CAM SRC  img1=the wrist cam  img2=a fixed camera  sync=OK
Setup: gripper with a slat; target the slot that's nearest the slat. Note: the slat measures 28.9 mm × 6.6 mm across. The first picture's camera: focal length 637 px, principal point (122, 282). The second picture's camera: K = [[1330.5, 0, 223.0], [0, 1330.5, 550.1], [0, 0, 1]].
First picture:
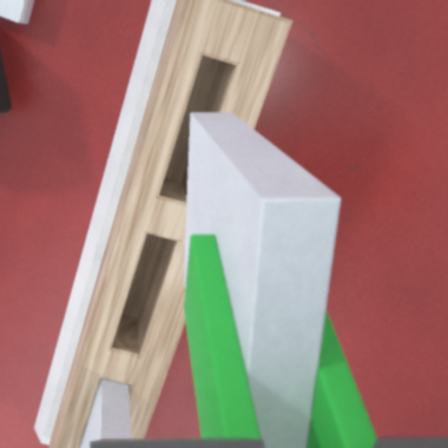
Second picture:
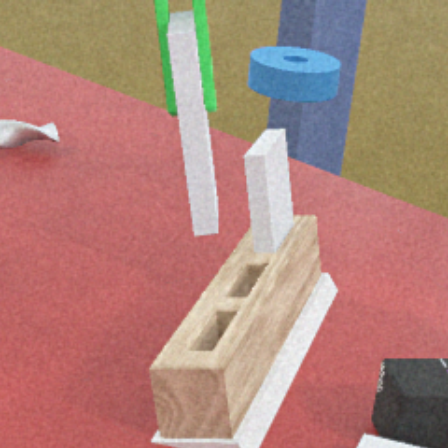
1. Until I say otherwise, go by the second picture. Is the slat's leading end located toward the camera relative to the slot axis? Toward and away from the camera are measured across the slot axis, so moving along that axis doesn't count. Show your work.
Tip at (206, 218), slot at (213, 328)
Gap along the axis ≈ 29.8 mm
Pushed straight in, it lands at (219, 319)
Its miss has a component of 8.2 px away from the camera
Scale that way ≈ 1.32 px/mm
Offset = 8.2 / 1.32 = 6.2 mm
Answer: No

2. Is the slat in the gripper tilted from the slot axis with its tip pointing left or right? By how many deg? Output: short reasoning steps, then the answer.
Tip at (206, 218)
50 mm back along its center line: (182, 27)
If it were straight, that would be at (182, 27)
The difference has a component of 0.0 px right
At about 3.9 px/mm, that's 0.0 / 3.9 = 0.0 mm
Its back end leans asin(0.0 / 50) = 0° that way
Answer: 0 deg

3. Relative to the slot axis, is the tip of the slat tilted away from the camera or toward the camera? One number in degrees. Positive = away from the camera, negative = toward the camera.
0

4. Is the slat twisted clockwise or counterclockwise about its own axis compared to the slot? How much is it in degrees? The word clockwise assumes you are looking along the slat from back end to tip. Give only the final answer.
16 deg counterclockwise

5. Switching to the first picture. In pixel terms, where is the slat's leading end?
(206, 202)

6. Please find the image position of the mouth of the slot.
(196, 133)

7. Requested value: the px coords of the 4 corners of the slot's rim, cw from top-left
(203, 55), (236, 65), (190, 204), (158, 196)

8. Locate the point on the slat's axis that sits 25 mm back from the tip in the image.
(233, 253)

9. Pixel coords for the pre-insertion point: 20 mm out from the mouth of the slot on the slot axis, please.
(210, 152)

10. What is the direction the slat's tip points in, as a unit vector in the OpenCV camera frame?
[-0.02, -0.38, 0.92]

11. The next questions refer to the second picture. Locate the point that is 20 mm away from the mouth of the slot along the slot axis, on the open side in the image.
(204, 260)

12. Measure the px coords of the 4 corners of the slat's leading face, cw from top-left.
(194, 203), (217, 201), (218, 233), (194, 236)

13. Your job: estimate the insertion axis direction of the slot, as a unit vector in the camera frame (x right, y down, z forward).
[0.12, 0.85, 0.52]

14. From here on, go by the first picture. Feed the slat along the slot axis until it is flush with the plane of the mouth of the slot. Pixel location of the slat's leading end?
(186, 164)

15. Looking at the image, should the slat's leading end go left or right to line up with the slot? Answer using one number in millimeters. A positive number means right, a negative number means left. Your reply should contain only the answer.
1.7

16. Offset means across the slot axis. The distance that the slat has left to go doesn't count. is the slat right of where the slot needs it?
no
